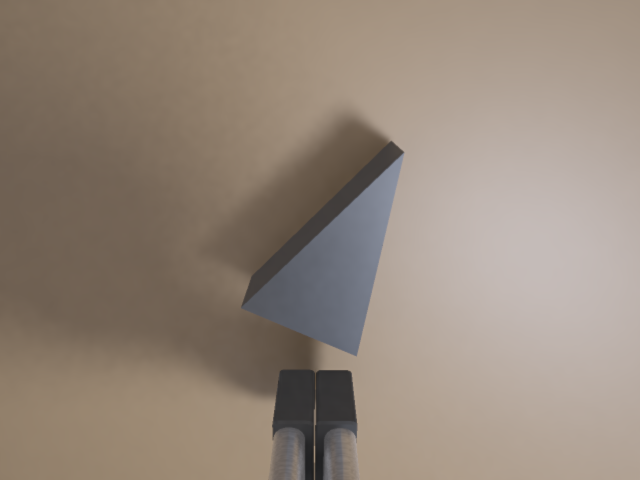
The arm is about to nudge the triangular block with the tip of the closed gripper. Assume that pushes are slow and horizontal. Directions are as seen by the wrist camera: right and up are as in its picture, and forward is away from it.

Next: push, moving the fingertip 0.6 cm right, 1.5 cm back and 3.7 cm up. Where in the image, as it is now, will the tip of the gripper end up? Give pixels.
[338, 277]

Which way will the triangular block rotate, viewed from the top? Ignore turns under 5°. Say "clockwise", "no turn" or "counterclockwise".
counterclockwise

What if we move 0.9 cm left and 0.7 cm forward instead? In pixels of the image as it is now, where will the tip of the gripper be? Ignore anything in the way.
[284, 396]

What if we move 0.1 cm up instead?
[315, 402]
